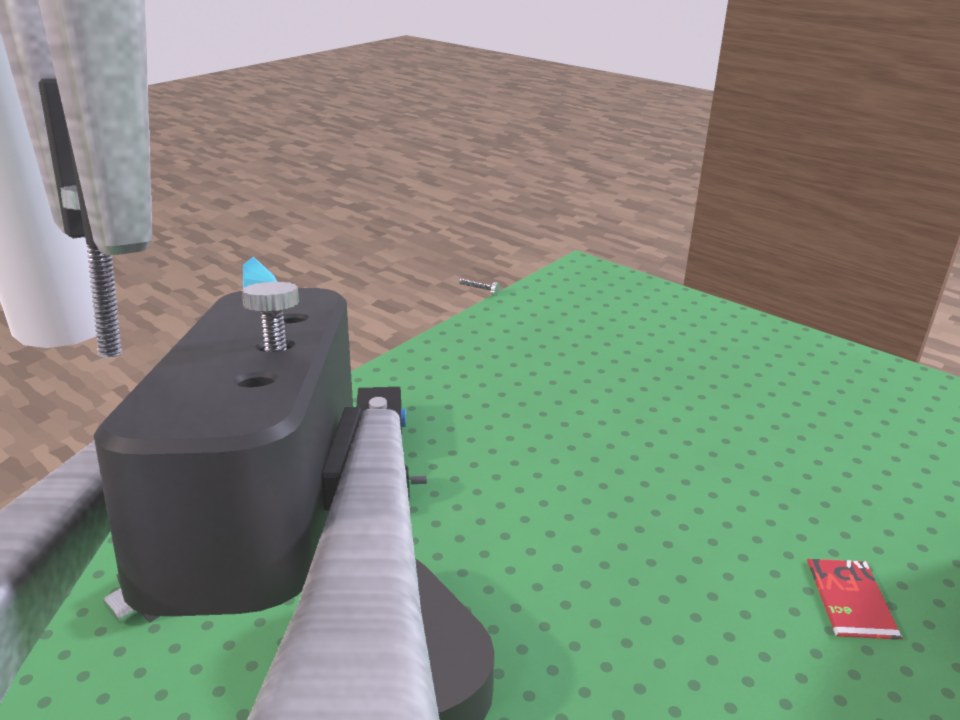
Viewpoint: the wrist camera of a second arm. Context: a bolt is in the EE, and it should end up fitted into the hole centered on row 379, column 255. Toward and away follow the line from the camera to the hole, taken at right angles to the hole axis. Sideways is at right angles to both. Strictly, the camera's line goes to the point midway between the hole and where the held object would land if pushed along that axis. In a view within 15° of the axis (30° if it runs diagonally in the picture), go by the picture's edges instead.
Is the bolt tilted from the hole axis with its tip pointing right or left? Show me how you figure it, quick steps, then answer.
Tip at (109, 354)
10 mm back along its center line: (102, 279)
If it were straight, that would be at (97, 280)
The difference has a component of 5.0 px right
At about 8.64 px/mm, that's 5.0 / 8.64 = 0.6 mm
Its rear end leans asin(0.6 / 10) = 3° that way, so its tip points left
So: Left
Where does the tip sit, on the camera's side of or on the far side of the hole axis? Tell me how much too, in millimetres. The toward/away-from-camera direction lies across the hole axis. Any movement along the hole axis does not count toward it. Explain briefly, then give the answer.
Tip at (109, 354), hole at (255, 379)
Gap along the axis ≈ 0.2 mm
Pushed straight in, it lands at (110, 356)
Its miss has a component of 40.5 px away from the camera
Scale that way ≈ 2.55 px/mm
Offset = 40.5 / 2.55 = 15.9 mm
So: Far side, 15.9 mm
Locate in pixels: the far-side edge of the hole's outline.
(253, 373)
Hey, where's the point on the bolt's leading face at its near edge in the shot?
(109, 358)
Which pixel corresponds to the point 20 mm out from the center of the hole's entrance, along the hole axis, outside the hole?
(238, 212)
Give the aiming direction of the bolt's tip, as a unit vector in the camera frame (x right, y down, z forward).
[-0.05, 0.95, 0.31]
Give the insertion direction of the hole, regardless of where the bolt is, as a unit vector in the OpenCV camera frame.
[0.01, 0.94, 0.33]
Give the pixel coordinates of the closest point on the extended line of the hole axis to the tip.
(255, 377)
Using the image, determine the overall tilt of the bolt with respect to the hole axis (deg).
3°
